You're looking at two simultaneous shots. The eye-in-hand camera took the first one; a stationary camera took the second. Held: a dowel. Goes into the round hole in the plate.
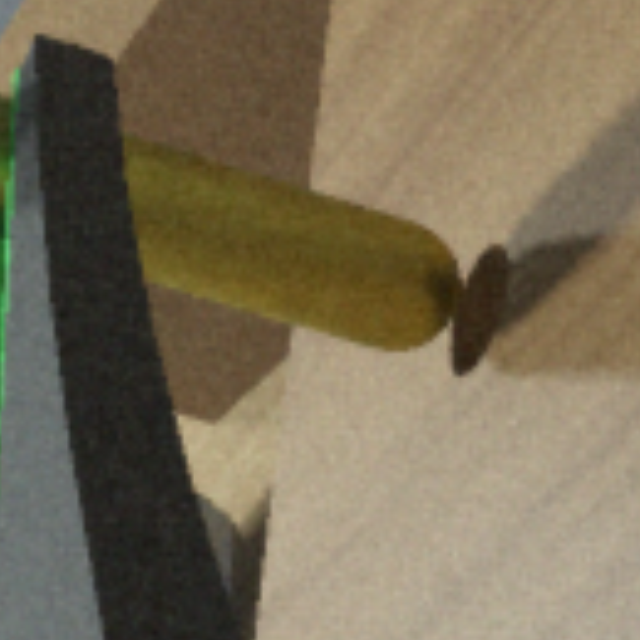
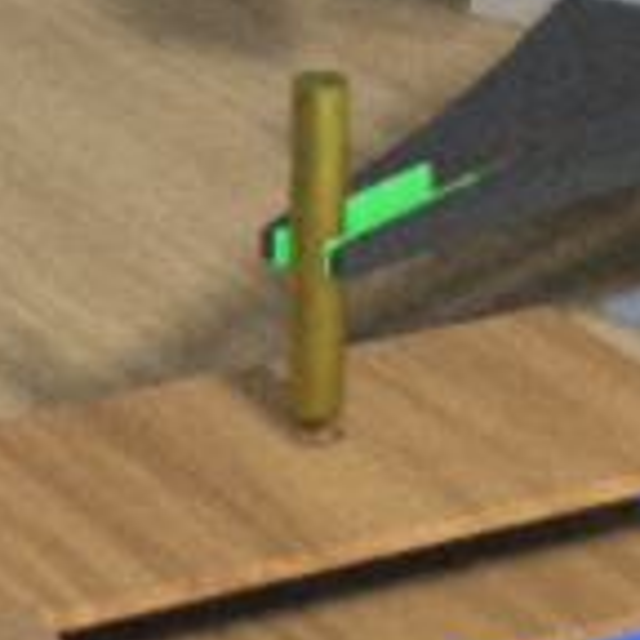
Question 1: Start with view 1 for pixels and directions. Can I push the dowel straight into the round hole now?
Yes. It's lined up and straight, so guide it straight in.
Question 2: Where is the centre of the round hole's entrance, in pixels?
(478, 309)
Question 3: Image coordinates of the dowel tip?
(454, 303)
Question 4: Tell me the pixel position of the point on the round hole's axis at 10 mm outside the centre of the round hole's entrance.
(334, 264)
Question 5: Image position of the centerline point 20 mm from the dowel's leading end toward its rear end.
(162, 214)
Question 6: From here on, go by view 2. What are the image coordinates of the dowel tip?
(315, 424)
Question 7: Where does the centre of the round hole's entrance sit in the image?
(315, 435)
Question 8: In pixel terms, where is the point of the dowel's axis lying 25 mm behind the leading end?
(317, 272)
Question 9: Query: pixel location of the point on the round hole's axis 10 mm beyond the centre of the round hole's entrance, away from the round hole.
(315, 374)
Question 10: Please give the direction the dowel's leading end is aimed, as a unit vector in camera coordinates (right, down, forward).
[-0.07, 0.95, 0.31]
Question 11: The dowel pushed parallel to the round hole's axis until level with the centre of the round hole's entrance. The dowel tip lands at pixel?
(315, 434)
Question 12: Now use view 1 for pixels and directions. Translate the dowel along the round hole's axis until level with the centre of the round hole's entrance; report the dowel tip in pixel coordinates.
(478, 311)
